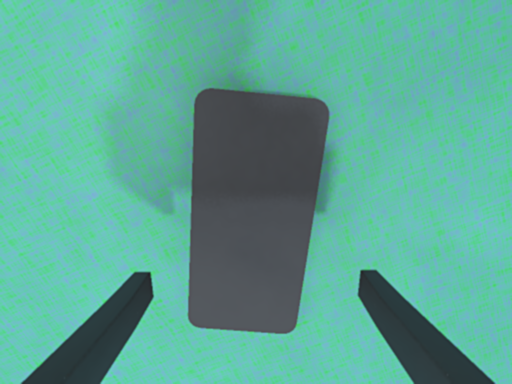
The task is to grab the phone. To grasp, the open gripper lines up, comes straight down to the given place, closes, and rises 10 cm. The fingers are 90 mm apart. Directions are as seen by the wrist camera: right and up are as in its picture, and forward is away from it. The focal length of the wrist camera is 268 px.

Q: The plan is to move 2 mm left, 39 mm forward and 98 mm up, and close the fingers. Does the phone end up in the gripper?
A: No.
